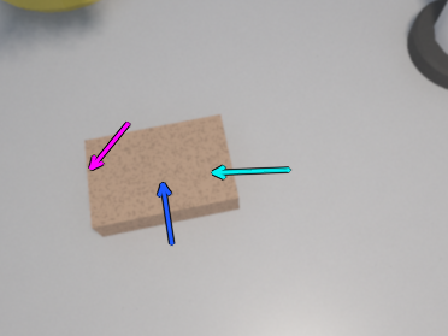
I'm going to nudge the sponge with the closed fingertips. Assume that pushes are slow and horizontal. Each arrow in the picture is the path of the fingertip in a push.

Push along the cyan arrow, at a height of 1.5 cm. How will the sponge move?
It slides along with almost no turn.
